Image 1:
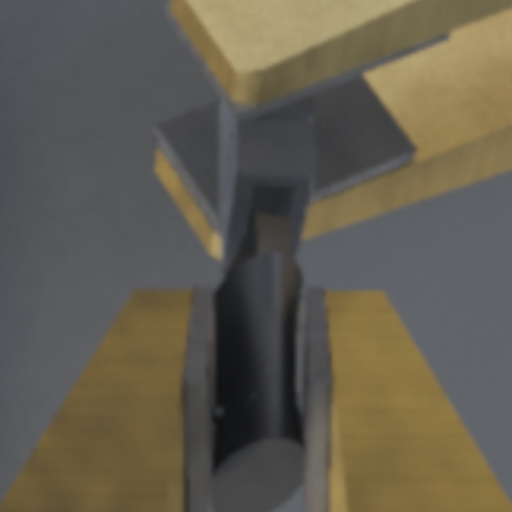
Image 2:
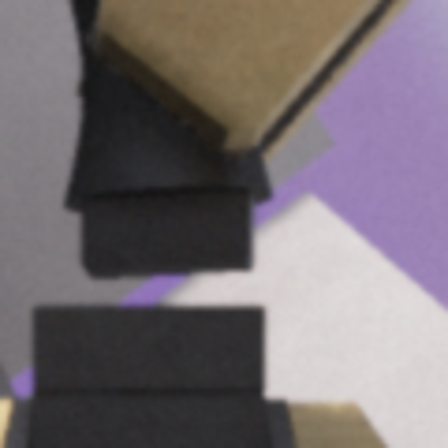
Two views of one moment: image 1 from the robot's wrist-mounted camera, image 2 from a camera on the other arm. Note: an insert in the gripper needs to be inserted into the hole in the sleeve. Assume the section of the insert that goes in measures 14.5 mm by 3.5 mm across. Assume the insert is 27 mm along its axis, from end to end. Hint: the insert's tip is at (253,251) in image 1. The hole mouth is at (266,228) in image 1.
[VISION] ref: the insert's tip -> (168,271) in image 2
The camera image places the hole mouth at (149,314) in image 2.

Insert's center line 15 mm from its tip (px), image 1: (255,376)
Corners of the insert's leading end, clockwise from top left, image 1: (256,212), (288,217), (250,289), (220,284)
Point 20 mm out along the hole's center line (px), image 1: (270,392)
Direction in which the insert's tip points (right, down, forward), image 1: [-0.01, -0.88, 0.48]
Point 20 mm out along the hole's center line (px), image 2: (149,85)
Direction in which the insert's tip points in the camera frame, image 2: [0.01, 0.98, -0.18]
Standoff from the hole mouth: 4.1 mm
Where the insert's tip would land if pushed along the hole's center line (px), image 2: (168,319)
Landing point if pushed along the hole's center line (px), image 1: (252,219)
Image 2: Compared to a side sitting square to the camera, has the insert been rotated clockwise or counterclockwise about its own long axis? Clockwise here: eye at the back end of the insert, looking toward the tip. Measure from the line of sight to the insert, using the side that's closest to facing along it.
Clockwise
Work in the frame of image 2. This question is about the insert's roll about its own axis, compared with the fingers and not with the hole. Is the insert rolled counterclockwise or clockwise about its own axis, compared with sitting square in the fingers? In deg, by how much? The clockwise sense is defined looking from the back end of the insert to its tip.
16° clockwise
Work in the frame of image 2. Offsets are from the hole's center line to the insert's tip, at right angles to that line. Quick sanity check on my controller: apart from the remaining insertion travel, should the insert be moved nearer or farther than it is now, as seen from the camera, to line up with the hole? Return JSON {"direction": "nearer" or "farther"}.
{"direction": "nearer"}
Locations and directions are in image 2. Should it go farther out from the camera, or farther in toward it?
Farther in toward the camera, 1.7 mm.
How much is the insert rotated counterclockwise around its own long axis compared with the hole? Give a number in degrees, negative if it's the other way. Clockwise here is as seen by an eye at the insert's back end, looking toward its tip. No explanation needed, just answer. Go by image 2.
-10
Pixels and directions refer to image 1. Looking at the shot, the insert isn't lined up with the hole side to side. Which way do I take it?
Right
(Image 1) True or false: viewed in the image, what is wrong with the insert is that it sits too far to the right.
False
